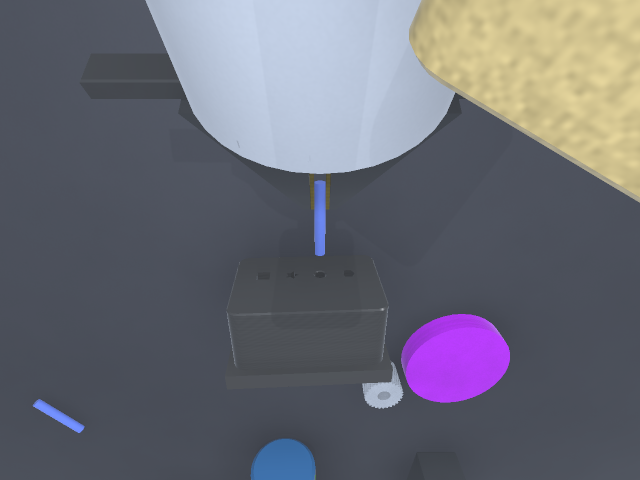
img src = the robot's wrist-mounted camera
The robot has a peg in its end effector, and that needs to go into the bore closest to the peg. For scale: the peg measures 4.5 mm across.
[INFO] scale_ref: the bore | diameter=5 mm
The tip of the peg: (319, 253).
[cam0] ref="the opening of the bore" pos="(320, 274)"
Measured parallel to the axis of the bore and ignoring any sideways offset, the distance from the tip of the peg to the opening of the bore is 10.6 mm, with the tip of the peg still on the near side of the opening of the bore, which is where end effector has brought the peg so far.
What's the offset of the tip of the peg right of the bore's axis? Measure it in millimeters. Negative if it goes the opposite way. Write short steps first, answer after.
Tip at (319, 253), bore at (320, 274)
Gap along the axis ≈ 10.6 mm
Pushed straight in, it lands at (319, 273)
Its miss has a component of 0.1 px left
Scale that way ≈ 2.19 px/mm
Offset = 0.1 / 2.19 = 0.0 mm
=> 0.0
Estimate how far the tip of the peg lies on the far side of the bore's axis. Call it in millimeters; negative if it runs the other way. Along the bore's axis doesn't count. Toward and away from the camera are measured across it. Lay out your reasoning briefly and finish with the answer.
Tip at (319, 253), bore at (320, 274)
Gap along the axis ≈ 10.6 mm
Pushed straight in, it lands at (319, 273)
Its miss has a component of 0.8 px away from the camera
Scale that way ≈ 1.22 px/mm
Offset = 0.8 / 1.22 = 0.7 mm
=> +0.7
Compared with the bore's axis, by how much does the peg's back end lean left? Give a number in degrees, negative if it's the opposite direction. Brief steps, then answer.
Tip at (319, 253)
30 mm back along its center line: (320, 189)
If it were straight, that would be at (319, 189)
The difference has a component of 0.0 px right
At about 2.47 px/mm, that's 0.0 / 2.47 = 0.0 mm
Its back end leans asin(0.0 / 30) = 0° that way
=> 0
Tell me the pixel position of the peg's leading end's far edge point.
(319, 250)
